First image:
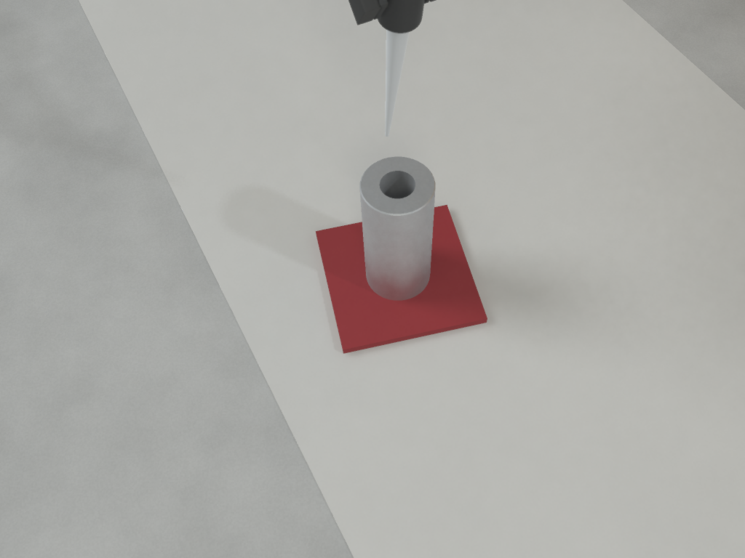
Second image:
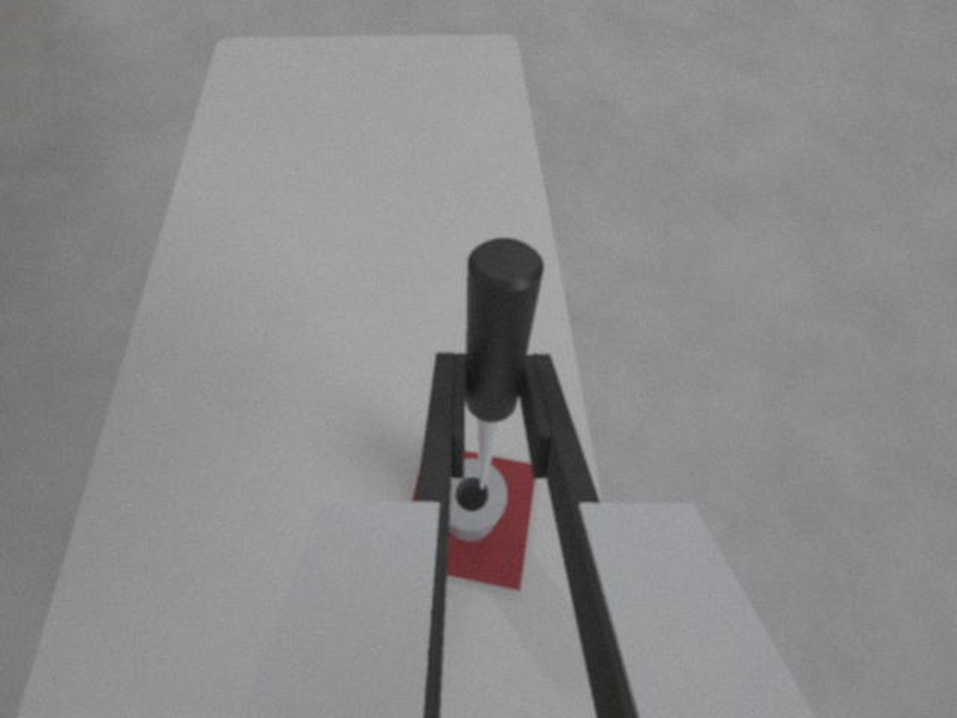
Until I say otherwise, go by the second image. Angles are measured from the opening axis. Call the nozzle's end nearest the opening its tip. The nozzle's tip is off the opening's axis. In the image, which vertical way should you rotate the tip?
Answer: Up

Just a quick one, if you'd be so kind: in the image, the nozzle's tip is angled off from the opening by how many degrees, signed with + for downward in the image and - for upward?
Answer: +11°

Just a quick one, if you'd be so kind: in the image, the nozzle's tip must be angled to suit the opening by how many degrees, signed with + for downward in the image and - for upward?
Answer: -11°

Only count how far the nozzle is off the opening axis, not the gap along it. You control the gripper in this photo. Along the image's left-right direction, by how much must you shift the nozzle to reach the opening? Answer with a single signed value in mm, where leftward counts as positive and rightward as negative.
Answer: +2.8 mm

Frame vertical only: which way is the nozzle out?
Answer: Toward the bottom

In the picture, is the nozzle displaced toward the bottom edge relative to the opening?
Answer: Yes
